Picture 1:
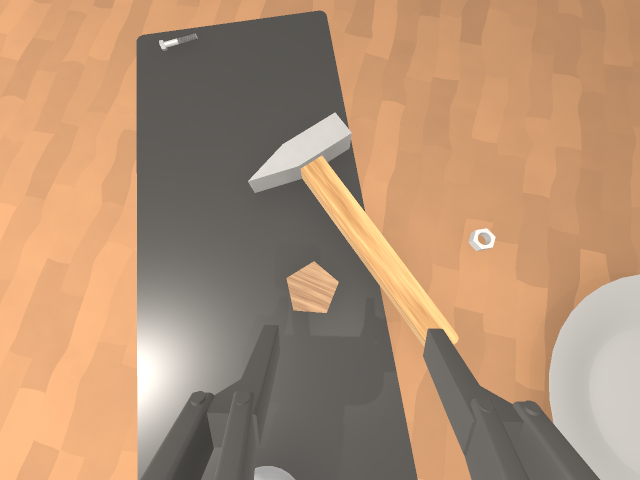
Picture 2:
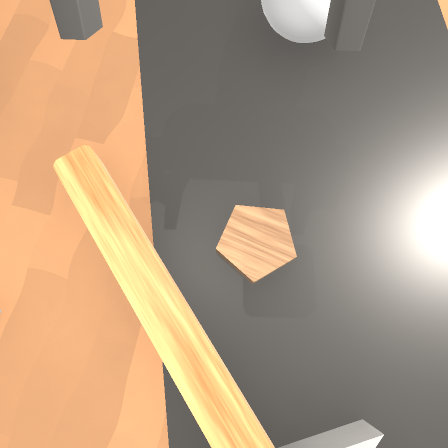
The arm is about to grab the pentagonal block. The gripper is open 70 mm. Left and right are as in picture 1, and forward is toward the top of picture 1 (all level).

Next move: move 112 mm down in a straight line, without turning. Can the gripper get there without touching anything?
Yes
